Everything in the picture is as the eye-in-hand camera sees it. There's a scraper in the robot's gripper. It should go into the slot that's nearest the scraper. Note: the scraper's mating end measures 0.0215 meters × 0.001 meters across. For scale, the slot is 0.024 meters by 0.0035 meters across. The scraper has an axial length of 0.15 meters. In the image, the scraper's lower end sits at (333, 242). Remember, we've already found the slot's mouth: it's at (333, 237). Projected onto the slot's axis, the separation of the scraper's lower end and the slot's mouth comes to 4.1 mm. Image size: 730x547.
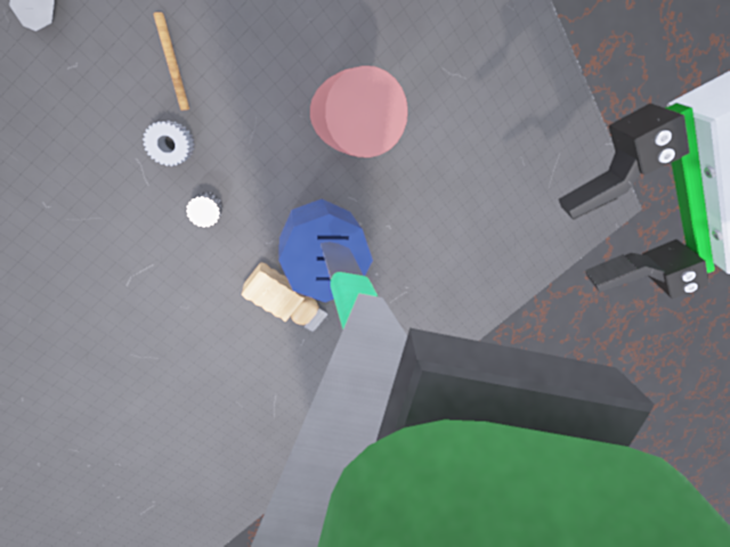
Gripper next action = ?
Twist the scraper 10° counterclockwise, as seen from its back end. Move the scraper 1 mm right and 2 mm to the near side. Then push it straight in.
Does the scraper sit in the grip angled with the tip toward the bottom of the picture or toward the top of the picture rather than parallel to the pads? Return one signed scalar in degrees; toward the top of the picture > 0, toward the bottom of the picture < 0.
-1
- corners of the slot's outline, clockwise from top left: (317, 235), (349, 235), (349, 240), (316, 239)
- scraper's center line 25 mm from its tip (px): (338, 254)
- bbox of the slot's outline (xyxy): [316, 235, 349, 240]
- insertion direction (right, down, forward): [-0.20, -0.39, 0.90]
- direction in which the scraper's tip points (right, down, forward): [-0.20, -0.39, 0.90]
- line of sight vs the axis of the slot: 19°
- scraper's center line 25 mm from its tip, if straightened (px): (338, 254)
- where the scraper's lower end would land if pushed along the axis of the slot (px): (333, 241)
